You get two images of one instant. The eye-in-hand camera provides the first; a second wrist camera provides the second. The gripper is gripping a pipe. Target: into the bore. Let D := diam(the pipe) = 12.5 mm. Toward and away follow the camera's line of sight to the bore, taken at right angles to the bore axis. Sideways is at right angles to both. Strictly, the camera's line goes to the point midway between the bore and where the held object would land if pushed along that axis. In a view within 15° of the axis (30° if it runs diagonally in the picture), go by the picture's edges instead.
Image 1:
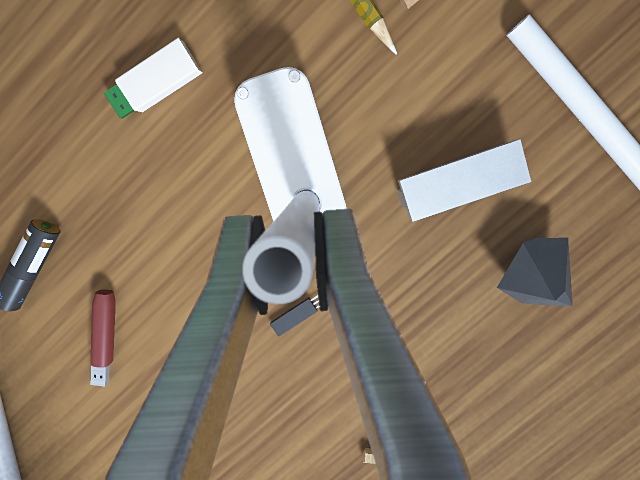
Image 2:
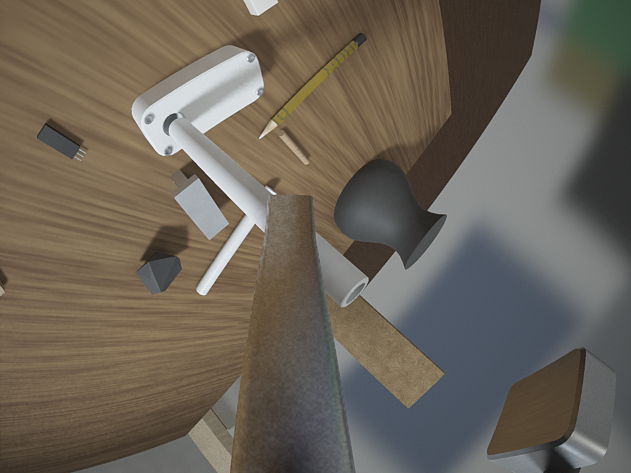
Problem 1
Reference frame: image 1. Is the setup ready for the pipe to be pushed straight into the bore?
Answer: Yes. It's lined up and straight, so guide it straight in.
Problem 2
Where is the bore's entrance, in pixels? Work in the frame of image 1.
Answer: [306, 203]
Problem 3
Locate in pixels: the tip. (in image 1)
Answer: [305, 204]
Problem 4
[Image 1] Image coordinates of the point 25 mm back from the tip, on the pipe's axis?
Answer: [303, 210]
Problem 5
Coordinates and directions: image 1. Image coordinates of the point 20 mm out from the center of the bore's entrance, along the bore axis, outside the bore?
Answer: [304, 207]
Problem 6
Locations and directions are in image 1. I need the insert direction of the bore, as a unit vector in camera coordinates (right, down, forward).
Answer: [0.01, -0.18, 0.98]
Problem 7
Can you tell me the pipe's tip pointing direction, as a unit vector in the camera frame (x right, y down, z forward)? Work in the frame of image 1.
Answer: [0.01, -0.17, 0.98]
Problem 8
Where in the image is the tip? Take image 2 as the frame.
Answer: [179, 128]
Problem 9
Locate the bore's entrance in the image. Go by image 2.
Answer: [174, 124]
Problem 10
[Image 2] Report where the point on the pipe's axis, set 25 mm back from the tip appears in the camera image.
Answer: [198, 147]
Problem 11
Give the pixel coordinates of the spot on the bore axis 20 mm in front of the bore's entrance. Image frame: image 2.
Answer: [188, 137]
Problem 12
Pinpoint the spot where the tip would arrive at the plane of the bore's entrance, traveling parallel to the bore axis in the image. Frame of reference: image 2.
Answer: [174, 124]
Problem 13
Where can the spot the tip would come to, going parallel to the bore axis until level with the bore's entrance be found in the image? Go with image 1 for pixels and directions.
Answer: [306, 203]
